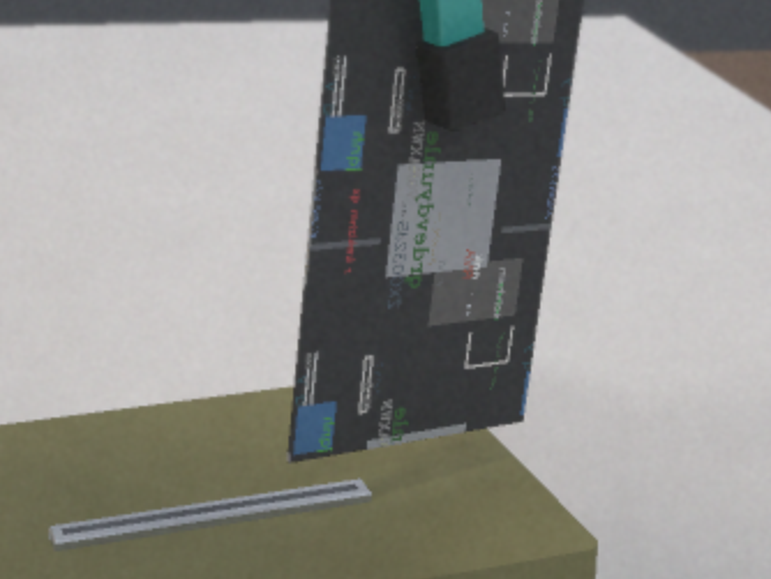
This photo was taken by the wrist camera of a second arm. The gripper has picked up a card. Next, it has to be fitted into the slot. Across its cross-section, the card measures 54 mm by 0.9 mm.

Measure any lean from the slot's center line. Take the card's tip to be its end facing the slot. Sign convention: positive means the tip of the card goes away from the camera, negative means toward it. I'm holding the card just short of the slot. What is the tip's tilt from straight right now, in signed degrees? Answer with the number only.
-1.8

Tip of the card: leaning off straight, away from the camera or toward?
Toward

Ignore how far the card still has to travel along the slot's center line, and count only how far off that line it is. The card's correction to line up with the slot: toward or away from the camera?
Toward

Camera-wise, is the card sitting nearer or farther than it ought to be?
farther

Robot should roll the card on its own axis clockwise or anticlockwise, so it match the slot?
clockwise

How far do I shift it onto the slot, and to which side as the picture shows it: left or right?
36.6 mm to the left

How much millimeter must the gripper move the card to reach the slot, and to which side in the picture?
36.6 mm to the left

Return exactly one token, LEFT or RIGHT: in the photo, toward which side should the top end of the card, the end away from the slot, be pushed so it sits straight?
LEFT

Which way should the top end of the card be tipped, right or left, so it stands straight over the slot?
It should be tipped left.
